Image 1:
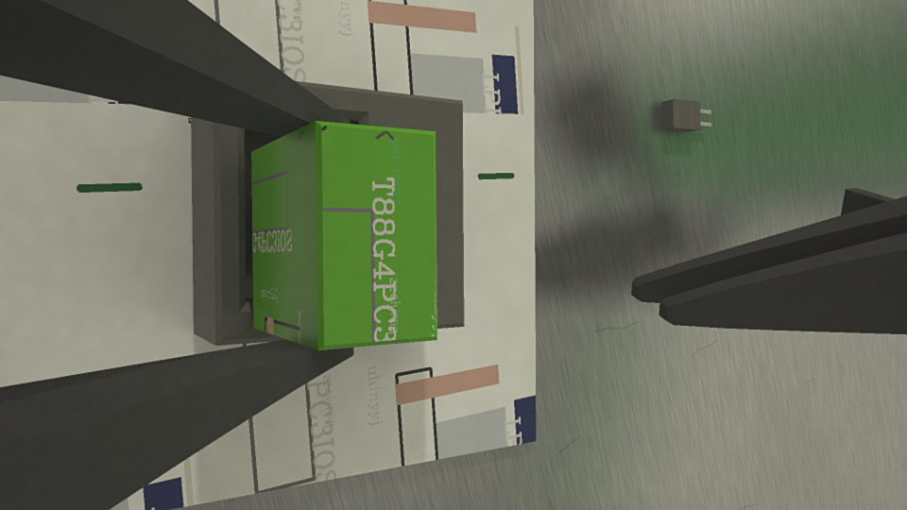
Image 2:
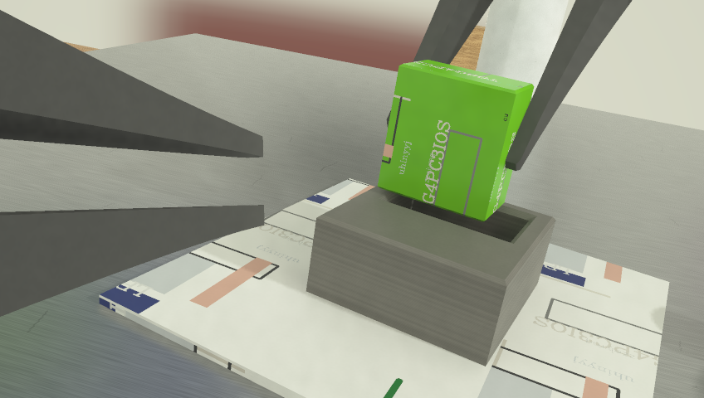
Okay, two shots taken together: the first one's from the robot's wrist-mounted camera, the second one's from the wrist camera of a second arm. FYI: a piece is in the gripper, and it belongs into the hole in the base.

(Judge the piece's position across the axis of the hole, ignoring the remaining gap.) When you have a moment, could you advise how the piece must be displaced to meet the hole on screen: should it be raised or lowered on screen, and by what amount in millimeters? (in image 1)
Raised, 7.7 mm

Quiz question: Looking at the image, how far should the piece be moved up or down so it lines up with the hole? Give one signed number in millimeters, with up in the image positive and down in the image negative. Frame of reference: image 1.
+7.7 mm

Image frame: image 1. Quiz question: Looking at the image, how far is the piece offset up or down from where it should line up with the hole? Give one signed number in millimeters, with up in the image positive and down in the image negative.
-7.7 mm

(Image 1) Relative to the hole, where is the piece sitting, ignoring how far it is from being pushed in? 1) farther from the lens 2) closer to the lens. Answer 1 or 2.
2

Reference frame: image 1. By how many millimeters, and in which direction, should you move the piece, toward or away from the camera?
2.5 mm away from the camera

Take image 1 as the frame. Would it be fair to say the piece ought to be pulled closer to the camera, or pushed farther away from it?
pushed
